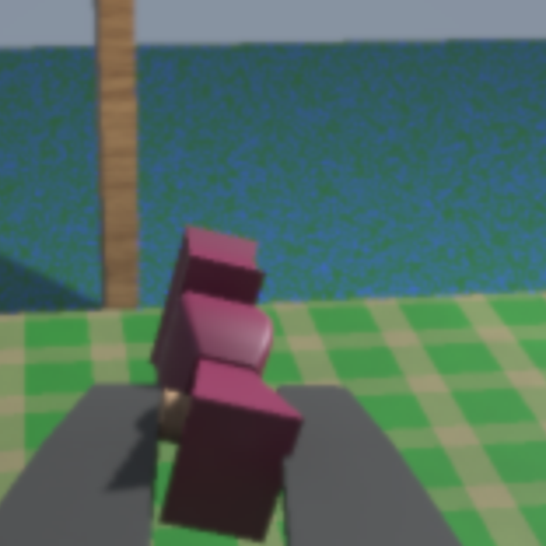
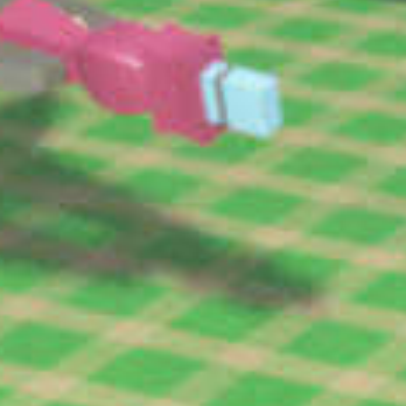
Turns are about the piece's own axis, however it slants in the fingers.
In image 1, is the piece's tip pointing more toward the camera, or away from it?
away
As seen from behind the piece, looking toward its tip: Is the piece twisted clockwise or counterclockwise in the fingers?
clockwise
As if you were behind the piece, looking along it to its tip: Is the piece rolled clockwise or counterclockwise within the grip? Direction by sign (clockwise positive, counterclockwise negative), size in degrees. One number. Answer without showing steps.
15
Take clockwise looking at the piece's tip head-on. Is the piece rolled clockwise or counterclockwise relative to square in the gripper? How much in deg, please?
counterclockwise, 15°
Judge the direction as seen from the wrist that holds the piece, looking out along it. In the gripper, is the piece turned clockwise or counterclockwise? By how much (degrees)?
clockwise, 15°
